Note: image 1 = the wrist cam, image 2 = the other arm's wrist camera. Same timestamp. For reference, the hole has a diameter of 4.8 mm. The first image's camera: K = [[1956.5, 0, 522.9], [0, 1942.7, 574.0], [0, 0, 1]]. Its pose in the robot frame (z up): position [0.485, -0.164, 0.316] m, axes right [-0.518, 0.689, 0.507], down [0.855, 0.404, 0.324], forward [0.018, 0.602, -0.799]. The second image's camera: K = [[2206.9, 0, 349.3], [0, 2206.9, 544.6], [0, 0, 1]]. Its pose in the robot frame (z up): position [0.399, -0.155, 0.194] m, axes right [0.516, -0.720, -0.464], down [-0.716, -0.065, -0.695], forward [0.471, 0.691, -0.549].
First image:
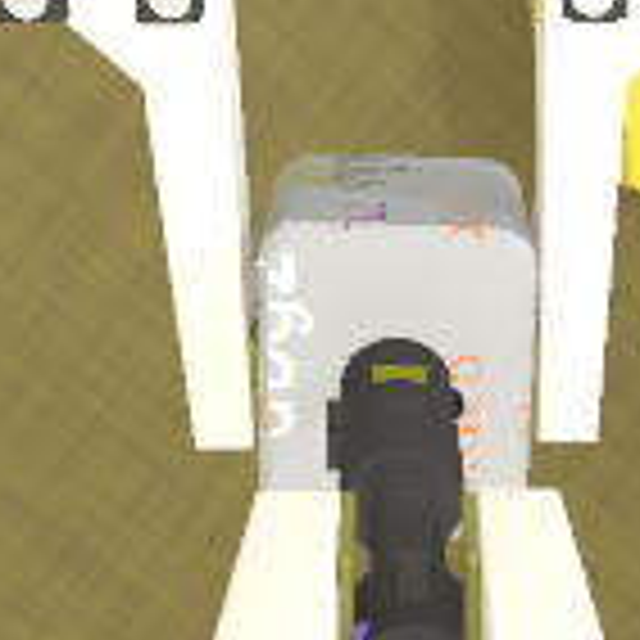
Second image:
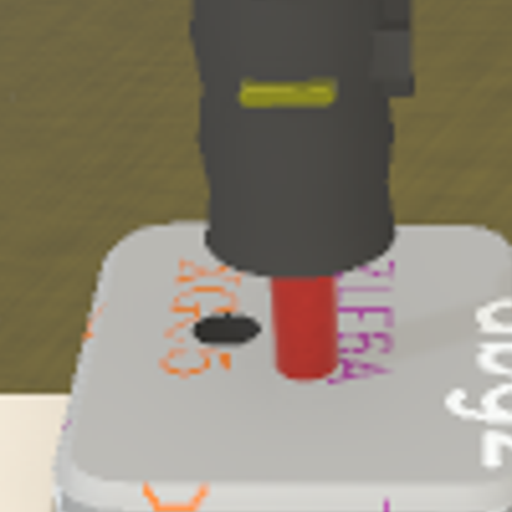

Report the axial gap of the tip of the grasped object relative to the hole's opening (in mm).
0.2
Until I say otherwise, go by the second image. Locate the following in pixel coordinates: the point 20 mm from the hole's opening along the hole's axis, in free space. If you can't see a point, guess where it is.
(214, 56)
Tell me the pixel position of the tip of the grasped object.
(307, 365)
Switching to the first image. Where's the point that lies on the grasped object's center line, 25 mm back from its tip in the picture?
(399, 441)
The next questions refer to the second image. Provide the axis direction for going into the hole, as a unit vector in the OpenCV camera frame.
[0.01, 0.82, 0.57]
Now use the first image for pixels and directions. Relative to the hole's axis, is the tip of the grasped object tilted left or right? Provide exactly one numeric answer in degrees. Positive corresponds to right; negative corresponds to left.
-1.3
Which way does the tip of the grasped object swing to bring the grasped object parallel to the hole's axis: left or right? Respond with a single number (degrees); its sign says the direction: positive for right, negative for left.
+1.3
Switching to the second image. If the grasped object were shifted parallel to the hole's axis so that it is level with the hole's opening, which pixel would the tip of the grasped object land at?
(307, 367)
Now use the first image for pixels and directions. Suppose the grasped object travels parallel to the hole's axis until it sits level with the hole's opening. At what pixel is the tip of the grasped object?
(394, 361)
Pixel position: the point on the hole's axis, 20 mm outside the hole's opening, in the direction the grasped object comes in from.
(447, 470)
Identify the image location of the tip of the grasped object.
(394, 361)
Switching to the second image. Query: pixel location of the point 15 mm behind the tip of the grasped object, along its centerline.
(297, 160)
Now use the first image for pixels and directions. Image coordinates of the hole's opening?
(444, 405)
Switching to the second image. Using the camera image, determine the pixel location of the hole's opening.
(226, 329)
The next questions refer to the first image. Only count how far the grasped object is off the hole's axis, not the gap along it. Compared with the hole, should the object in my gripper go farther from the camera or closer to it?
It should go farther from the camera.
